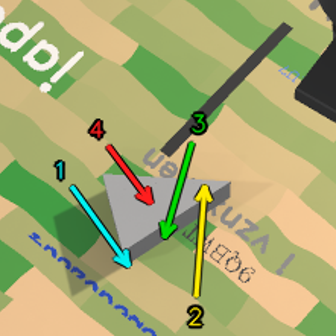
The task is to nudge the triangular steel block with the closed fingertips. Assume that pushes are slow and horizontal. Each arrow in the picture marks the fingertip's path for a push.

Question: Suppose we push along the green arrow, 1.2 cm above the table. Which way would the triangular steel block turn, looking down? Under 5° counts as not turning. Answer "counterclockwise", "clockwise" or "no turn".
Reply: clockwise
